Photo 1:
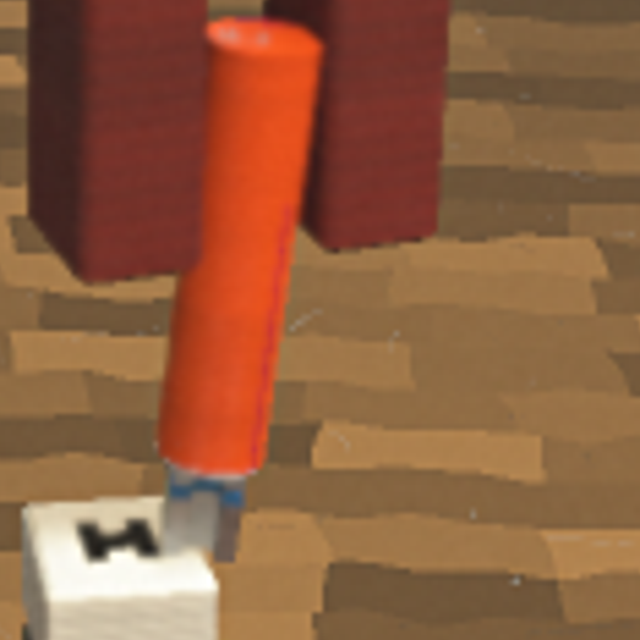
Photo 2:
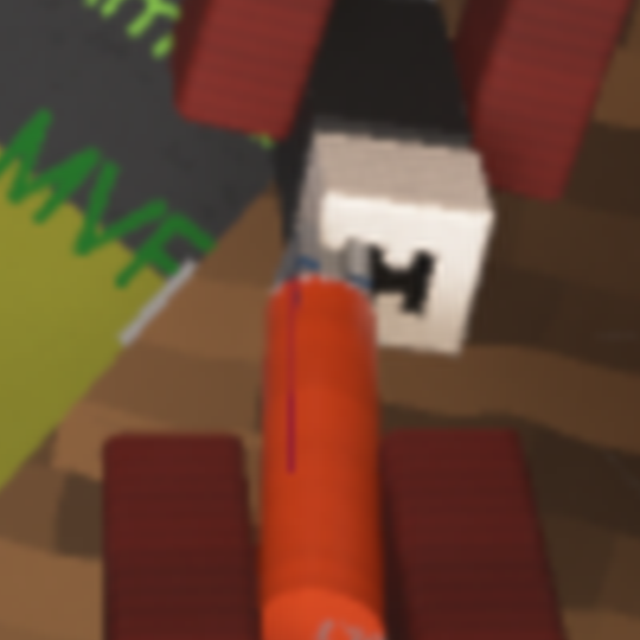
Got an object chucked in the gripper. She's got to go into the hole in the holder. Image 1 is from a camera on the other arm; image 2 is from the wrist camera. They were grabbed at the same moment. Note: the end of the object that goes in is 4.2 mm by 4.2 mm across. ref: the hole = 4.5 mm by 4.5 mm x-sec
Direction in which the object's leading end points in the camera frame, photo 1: [-0.09, 0.96, 0.28]
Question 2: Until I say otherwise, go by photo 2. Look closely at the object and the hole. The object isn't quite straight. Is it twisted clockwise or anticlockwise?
clockwise
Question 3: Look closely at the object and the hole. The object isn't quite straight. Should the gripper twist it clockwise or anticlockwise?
anticlockwise
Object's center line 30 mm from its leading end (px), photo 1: [260, 60]
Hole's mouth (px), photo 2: [393, 279]
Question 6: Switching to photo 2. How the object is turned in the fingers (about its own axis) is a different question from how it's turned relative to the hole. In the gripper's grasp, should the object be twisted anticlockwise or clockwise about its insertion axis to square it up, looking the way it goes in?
Anticlockwise
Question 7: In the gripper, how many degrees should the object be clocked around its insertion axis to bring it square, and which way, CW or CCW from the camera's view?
20° CCW
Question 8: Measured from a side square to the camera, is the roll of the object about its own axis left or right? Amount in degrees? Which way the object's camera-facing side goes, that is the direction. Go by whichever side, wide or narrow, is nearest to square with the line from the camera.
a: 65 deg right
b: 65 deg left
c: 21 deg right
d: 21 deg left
c
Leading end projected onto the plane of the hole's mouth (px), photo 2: [321, 253]
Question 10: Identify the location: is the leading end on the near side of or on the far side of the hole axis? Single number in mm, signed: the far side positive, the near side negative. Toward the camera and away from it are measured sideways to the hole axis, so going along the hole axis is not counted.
-2.5
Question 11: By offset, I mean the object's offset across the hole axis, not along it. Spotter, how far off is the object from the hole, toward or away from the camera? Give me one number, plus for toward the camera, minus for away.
+2.5 mm
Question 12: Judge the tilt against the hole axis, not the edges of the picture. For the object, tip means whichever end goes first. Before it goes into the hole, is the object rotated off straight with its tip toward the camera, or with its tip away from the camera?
It's rotated with its tip away from the camera.
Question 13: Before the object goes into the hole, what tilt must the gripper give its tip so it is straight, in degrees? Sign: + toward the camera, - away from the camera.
+2°
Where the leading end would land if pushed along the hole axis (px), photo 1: [197, 546]
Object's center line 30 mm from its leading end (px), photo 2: [319, 618]
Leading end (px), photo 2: [321, 257]
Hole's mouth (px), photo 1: [117, 540]
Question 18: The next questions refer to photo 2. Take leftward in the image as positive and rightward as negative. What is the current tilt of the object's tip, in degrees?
-5°
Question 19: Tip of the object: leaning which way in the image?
Right
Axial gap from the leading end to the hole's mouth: 0.4 mm
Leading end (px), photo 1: [197, 541]
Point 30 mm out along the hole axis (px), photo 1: [127, 62]
